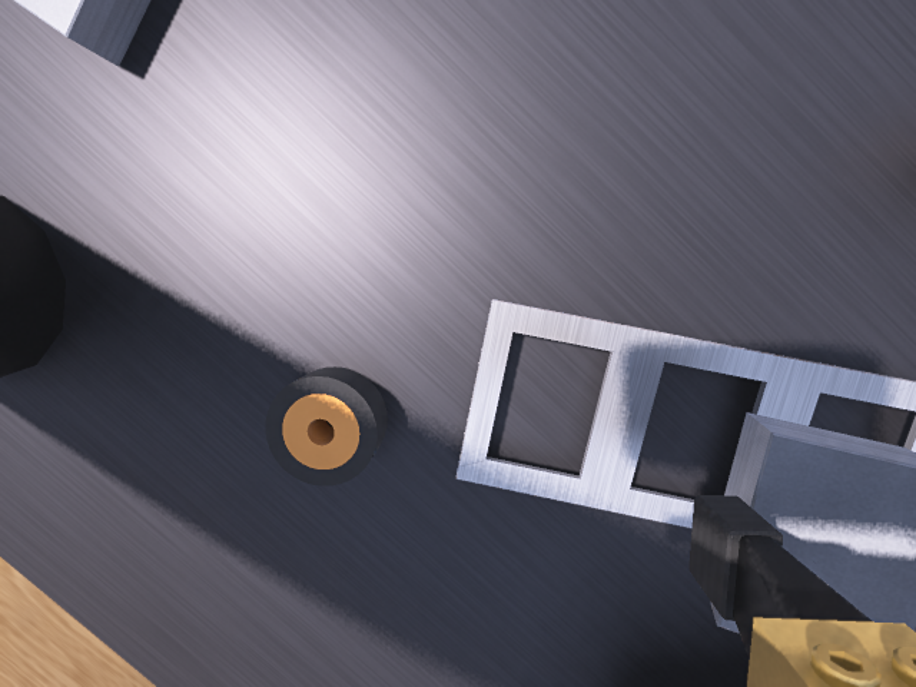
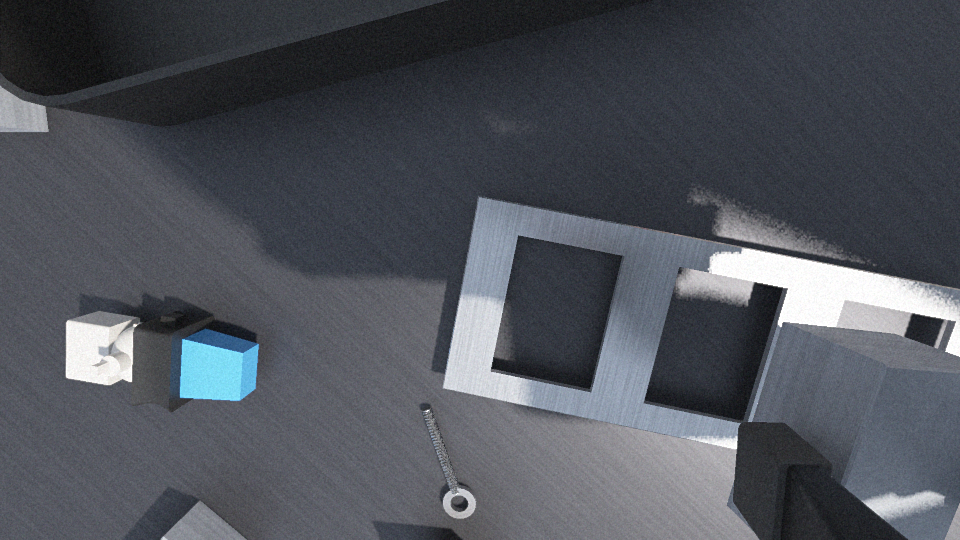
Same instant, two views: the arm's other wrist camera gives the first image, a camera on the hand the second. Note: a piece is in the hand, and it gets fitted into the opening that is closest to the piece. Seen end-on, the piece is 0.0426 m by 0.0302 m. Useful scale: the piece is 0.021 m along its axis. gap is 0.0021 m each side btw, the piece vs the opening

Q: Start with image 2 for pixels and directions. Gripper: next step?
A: Swing the piece's rear end 17° to the left and 5° toward the top of the picture, pivoting on its leading end. Then slide it straight in.

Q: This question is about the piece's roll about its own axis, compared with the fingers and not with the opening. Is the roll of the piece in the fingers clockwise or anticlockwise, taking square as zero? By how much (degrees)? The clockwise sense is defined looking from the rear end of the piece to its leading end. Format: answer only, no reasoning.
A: Clockwise, 11°

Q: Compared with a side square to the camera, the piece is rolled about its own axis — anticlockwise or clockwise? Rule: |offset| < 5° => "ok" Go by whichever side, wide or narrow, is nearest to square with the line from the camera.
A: Anticlockwise
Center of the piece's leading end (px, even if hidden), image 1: (795, 515)
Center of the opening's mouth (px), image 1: (696, 437)
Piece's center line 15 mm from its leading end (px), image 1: (819, 544)
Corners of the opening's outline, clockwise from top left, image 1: (664, 361), (767, 382), (727, 509), (629, 489)
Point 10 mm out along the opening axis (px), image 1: (710, 447)
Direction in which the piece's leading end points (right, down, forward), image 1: [0.36, -0.07, 0.93]
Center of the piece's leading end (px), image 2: (808, 418)
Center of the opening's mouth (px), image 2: (713, 347)
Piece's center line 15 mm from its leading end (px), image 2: (875, 459)
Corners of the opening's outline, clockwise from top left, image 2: (679, 266), (788, 288), (747, 424), (643, 403)
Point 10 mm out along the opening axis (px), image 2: (726, 357)
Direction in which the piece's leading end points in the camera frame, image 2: [-0.22, -0.23, 0.95]
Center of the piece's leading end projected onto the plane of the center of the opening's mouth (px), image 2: (714, 345)
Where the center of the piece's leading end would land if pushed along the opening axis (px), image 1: (695, 439)
